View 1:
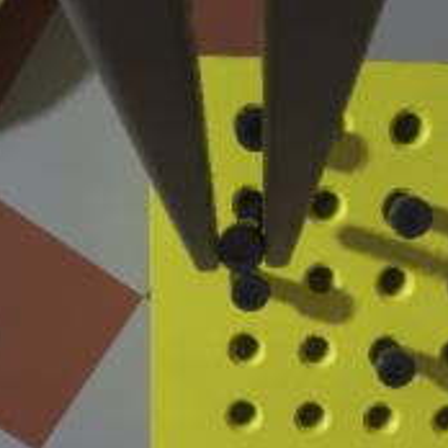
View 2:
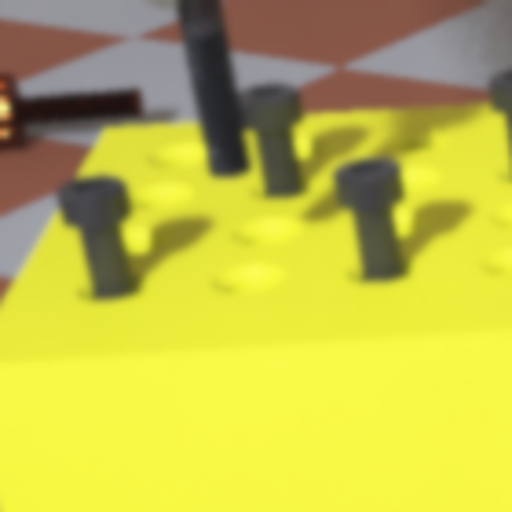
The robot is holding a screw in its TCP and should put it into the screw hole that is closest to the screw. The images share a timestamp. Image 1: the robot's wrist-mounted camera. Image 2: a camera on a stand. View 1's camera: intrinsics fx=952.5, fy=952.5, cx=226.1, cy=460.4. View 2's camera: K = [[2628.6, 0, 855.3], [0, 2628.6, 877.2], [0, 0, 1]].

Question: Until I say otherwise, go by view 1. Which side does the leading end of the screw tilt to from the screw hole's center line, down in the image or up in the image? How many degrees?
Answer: 1° up

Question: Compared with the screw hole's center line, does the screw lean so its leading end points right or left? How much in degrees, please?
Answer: 5° right

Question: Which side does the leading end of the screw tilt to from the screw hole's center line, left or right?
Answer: Right
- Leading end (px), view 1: x=252, y=216
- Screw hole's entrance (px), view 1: x=251, y=204
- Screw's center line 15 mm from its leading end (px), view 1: x=245, y=235
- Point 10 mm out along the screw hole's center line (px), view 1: x=253, y=215
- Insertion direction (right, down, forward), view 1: [0.00, -0.40, 0.92]
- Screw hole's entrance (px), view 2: x=248, y=279
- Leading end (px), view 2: x=230, y=171
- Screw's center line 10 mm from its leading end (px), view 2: x=209, y=58
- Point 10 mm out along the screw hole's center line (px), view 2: x=227, y=169
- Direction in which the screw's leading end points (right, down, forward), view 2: [0.03, 0.78, 0.62]
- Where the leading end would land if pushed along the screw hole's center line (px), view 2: x=250, y=279
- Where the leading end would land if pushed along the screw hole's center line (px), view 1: x=251, y=206

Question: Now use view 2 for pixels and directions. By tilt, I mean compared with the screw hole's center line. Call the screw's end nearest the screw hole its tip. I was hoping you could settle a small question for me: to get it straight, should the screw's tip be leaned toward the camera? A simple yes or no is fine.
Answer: Yes
